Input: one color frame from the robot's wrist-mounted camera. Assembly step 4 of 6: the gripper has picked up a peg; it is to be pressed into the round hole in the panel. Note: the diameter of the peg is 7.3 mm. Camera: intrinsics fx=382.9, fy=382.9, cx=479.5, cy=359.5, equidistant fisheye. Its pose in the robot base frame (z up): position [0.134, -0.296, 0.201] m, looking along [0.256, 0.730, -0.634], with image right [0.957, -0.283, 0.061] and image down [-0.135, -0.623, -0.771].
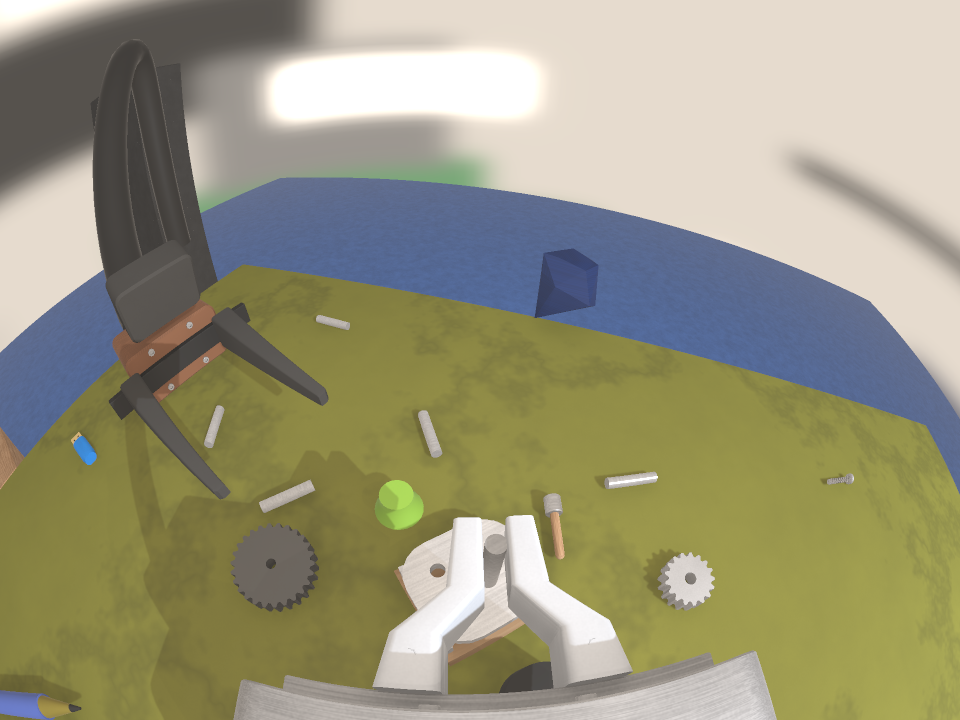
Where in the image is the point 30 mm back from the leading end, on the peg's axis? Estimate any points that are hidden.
(494,551)

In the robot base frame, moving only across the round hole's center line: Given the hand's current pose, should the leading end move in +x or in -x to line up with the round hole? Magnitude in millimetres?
-x, 17 mm

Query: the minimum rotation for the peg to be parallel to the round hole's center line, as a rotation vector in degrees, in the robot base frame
[-3, -1, 0]

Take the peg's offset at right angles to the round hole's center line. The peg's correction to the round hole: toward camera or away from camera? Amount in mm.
Away from camera, 18 mm.

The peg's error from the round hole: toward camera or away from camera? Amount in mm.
Toward camera, 18 mm.

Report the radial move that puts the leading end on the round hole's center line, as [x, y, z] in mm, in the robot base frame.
[-17.0, 22.3, -1.9]

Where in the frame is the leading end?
(488,579)

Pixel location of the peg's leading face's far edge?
(487,571)

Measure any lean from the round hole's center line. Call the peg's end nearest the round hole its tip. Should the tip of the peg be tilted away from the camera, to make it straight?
No

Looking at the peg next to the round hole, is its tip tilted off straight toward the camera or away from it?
Its tip is tilted off away from the camera.

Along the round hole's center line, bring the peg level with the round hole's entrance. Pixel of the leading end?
(485,602)

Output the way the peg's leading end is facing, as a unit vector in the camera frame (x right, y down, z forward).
[-0.06, 0.78, 0.62]

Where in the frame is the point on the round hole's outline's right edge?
(445,570)

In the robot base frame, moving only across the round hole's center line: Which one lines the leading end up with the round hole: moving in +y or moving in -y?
+y

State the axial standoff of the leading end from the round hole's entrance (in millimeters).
32 mm

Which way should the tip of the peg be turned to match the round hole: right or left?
Right

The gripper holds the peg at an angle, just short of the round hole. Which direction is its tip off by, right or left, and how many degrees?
Left, 2 degrees

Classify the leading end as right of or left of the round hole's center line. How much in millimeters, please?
right, 21 mm

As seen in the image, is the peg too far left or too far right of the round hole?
Too far right
